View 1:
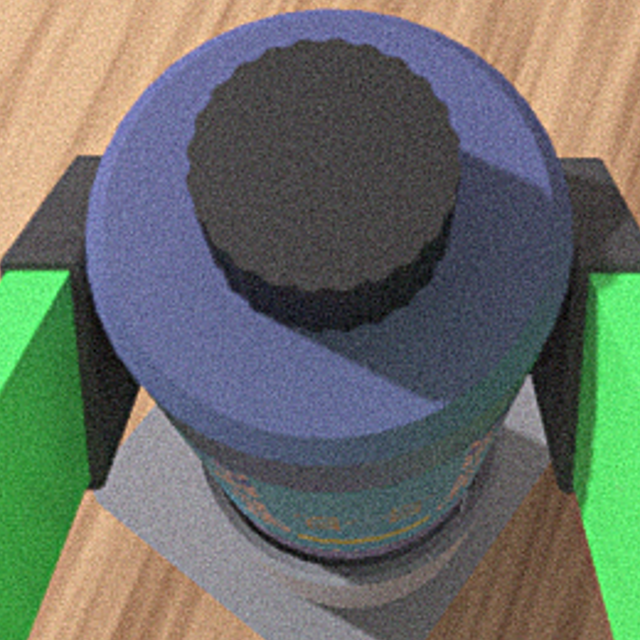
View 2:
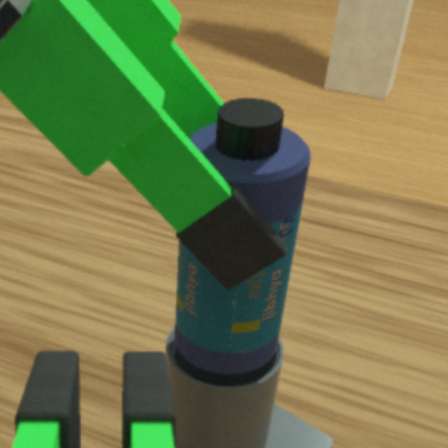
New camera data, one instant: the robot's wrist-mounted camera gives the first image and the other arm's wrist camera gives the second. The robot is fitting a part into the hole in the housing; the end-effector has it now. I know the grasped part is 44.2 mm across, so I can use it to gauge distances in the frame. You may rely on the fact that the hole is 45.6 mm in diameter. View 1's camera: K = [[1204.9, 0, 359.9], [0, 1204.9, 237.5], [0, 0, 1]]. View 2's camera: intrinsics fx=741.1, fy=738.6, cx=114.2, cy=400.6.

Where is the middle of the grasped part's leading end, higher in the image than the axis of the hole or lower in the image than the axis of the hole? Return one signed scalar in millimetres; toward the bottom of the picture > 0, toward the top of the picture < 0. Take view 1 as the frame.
-0.2
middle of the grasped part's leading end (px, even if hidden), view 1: [347, 417]
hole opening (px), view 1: [347, 422]
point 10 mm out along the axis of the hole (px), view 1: [345, 409]
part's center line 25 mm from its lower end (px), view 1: [344, 382]
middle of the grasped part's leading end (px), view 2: [225, 342]
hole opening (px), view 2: [224, 347]
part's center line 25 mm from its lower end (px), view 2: [230, 296]
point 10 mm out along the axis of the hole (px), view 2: [226, 330]
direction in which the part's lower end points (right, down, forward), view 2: [0.02, 0.70, 0.72]
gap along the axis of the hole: 3.1 mm
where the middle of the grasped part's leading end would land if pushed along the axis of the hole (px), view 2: [224, 347]
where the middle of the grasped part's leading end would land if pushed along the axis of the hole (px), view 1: [347, 421]
